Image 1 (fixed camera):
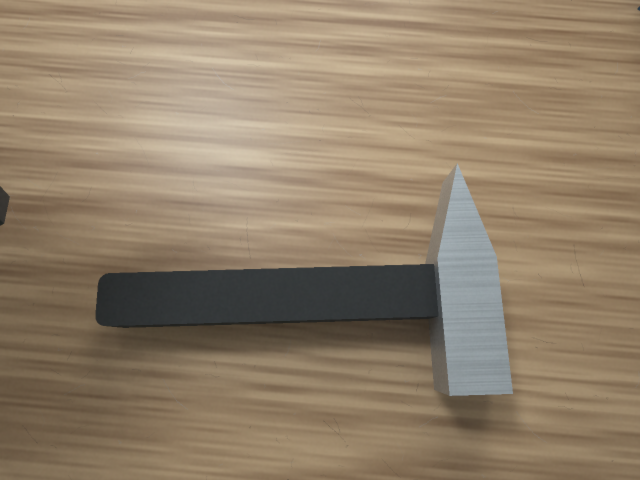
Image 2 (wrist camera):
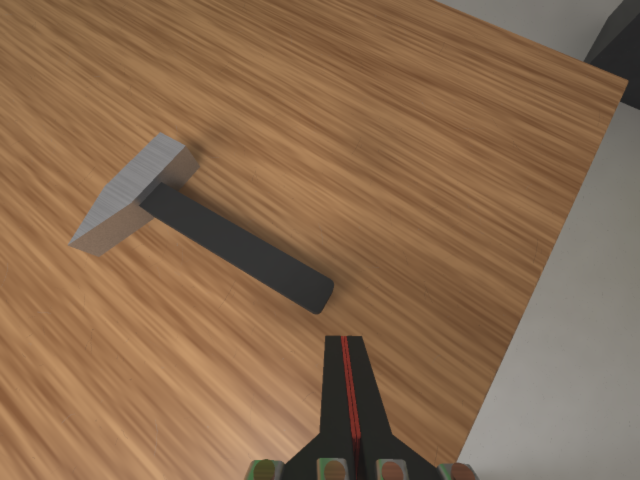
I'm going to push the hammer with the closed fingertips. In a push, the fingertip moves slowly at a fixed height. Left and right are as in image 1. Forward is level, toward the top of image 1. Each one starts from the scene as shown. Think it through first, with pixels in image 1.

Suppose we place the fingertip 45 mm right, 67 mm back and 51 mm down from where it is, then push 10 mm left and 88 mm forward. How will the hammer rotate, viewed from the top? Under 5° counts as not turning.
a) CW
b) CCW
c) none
Center of mass: [444, 298]
Path: [155, 406] to [148, 205]
Looking along the push, its line passes 129 mm left of the center of mass.
Pushing on the left turns it clockwise.
Answer: a

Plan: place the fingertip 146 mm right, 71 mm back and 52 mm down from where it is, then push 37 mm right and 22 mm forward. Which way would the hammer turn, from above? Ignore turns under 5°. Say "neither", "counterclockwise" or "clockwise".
Center of mass: [444, 298]
Path: [393, 417] to [476, 362]
Looking along the push, its line passes 30 mm right of the center of mass.
Pushing on the right turns it counterclockwise.
Answer: counterclockwise

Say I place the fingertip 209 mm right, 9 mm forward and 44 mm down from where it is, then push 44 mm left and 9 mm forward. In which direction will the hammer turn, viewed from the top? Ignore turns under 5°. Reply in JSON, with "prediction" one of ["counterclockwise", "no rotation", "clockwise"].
Center of mass: [444, 298]
Path: [532, 226] to [432, 206]
Looking along the push, its line passes 38 mm right of the center of mass.
Pushing on the right turns it counterclockwise.
Answer: {"prediction": "counterclockwise"}

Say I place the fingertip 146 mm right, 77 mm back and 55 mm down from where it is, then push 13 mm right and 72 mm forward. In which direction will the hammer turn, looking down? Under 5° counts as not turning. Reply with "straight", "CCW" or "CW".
Center of mass: [444, 298]
Path: [394, 429] to [416, 263]
Looking along the push, its line passes 14 mm left of the center of mass.
Pushing on the left turns it clockwise.
Answer: CW

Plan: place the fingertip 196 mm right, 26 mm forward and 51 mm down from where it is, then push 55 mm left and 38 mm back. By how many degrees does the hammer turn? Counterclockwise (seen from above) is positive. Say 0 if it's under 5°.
Center of mass: [444, 298]
Path: [493, 196] to [377, 278]
Looking along the push, its line passes 24 mm right of the center of mass.
Pushing on the right turns it counterclockwise.
Answer: 61
